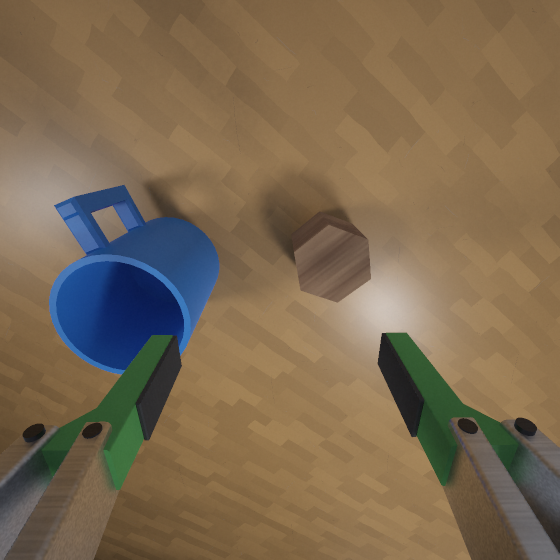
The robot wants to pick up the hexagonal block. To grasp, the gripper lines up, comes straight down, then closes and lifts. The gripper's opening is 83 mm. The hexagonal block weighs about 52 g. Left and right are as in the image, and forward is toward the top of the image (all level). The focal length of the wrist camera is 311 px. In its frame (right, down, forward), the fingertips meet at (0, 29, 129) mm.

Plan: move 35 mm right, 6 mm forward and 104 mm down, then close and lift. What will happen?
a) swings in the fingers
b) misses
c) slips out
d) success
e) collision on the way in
d

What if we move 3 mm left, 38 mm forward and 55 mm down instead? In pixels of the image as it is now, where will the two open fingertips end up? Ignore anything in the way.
(195, 228) and (351, 227)

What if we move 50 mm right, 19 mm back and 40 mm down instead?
(294, 335) and (442, 333)

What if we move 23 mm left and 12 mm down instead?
(136, 335) and (320, 332)
